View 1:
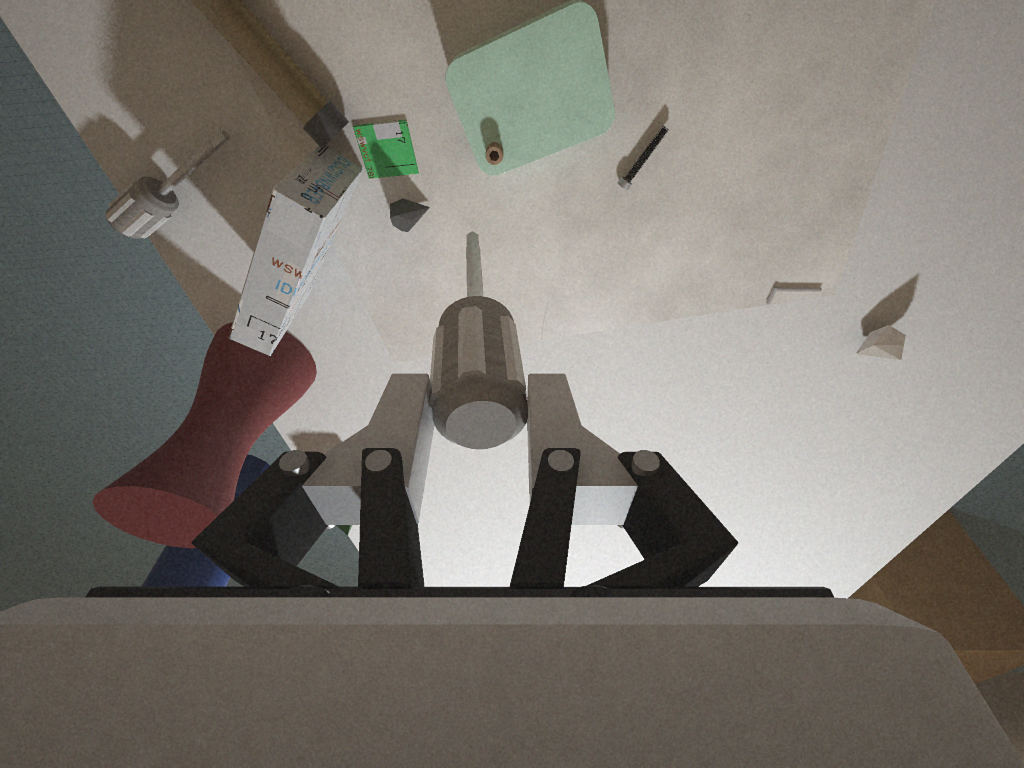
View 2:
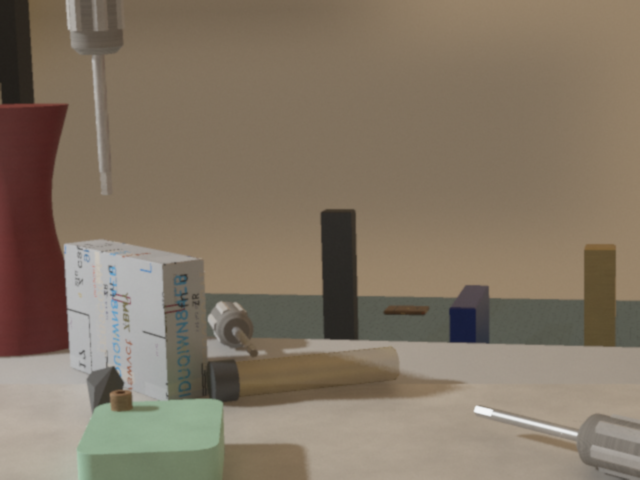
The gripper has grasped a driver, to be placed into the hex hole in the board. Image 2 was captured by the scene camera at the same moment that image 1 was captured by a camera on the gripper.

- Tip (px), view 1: (472, 237)
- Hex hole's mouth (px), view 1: (494, 155)
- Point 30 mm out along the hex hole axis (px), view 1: (491, 175)
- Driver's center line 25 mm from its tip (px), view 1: (473, 267)
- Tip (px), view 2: (107, 194)
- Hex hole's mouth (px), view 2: (121, 392)
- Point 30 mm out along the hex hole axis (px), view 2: (117, 324)
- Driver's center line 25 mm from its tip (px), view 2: (103, 136)
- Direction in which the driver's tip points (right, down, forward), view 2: [0.02, 0.97, 0.24]
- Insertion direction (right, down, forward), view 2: [0.03, 0.99, 0.14]
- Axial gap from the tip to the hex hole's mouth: 85.4 mm
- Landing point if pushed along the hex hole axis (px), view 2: (116, 388)
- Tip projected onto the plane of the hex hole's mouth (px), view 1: (485, 165)

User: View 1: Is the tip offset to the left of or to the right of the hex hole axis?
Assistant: Left

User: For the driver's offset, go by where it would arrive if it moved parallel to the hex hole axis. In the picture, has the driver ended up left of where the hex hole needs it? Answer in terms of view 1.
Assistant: Yes

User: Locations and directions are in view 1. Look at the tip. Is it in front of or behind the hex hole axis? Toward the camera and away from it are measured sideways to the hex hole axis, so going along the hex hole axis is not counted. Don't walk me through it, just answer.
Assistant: Behind

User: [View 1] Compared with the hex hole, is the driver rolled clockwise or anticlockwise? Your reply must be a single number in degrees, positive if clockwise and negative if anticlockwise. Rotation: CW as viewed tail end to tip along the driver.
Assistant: +20.5

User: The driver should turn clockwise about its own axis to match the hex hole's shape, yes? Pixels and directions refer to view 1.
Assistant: No

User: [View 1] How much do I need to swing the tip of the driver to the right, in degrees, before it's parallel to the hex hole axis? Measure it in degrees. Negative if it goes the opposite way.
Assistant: +5.1

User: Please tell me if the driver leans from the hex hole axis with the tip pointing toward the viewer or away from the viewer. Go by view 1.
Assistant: Away

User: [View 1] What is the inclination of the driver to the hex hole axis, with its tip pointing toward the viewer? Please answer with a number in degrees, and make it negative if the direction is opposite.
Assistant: -3.1

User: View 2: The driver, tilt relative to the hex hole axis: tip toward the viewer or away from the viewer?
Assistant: Away

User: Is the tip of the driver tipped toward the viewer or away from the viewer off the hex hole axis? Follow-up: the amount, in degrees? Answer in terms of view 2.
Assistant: Away, 5.9°

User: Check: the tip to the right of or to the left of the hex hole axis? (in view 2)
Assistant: Left

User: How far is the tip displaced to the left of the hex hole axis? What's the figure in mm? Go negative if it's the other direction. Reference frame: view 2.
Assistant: +1.7

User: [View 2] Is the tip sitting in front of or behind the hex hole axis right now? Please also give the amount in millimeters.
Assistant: Behind, 6.5 mm
